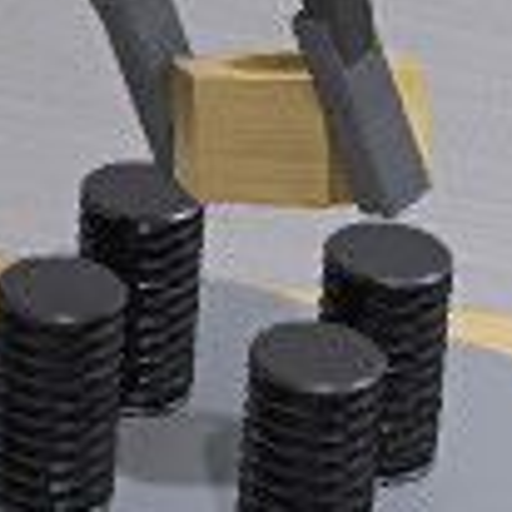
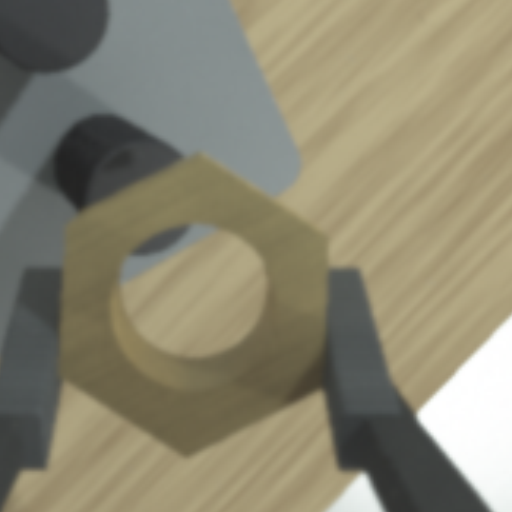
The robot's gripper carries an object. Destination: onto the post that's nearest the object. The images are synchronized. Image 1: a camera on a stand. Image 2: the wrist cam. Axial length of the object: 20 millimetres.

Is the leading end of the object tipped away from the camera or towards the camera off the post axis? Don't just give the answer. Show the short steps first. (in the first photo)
If it were straight, the object would be seen about 63° from end-on
It's seen about 80° from end-on
Its tail end leans 80 - 63 = 17° away from the camera, so its leading end points towards the camera
Answer: towards
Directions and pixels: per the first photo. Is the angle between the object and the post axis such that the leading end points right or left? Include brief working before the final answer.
Leading end at [300, 186]
20 mm back along its center line: [296, 65]
If it were straight, that would be at [309, 76]
The difference has a component of 14.4 px left
At about 6.09 px/mm, that's 14.4 / 6.09 = 2.4 mm
Its tail end leans asin(2.4 / 20) = 7° that way, so its leading end points right
Answer: right
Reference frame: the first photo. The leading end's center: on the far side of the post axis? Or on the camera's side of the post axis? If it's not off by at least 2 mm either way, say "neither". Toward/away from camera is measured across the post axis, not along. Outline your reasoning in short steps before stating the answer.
The first photo: leading end at [300, 186], post at [317, 352]
The second photo: leading end at [193, 284], post at [144, 199]
Let g be the gap along the axis, d the offset away from the first photo's camera, and s the offset to the right in the first photo
s ≈ -4.9 mm
In the first photo it looks 26.4 mm out along the axis: 0.87 g + 0.49 d = 26.4
In the second photo it looks 15.3 mm out along the axis: 0.32 g - 0.94 d + 0.08 s = 15.3
Solving: g = 33.4 mm, d = -5.3 mm
Answer: camera's side
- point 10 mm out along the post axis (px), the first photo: [321, 299]
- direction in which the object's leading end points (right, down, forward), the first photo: [0.03, 1.00, -0.05]
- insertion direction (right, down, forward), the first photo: [-0.04, 0.97, 0.26]
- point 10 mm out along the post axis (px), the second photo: [157, 210]
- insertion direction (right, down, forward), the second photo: [-0.28, -0.15, 0.95]
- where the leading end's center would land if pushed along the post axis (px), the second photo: [144, 235]
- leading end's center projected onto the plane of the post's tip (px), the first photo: [287, 365]
